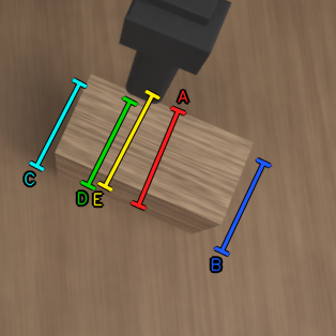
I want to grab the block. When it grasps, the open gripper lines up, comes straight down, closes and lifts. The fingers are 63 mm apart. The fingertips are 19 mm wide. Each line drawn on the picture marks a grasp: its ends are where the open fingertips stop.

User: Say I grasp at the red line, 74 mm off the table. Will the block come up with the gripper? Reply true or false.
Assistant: true
